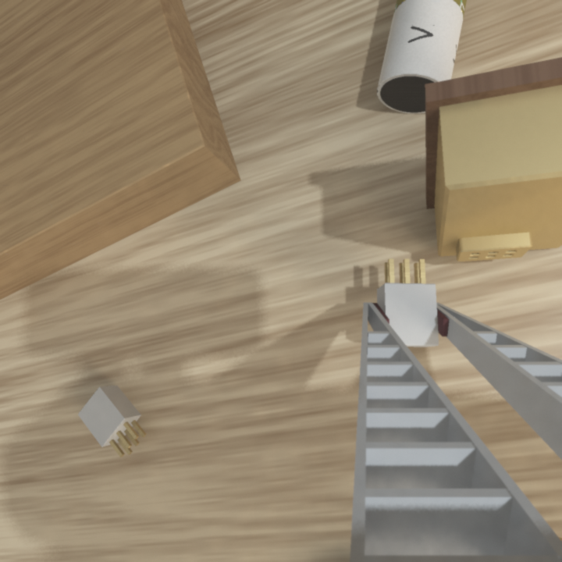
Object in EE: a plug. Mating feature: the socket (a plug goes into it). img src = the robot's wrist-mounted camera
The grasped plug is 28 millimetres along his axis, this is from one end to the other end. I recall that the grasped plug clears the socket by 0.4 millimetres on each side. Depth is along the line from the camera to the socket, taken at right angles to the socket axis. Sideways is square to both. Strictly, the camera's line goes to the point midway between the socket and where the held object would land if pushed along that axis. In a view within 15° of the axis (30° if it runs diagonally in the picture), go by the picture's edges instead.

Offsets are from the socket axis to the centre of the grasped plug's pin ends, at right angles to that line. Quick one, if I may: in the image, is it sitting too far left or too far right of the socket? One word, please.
left

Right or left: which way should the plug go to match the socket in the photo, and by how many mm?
Right, 26.9 mm

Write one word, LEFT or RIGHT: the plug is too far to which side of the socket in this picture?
LEFT
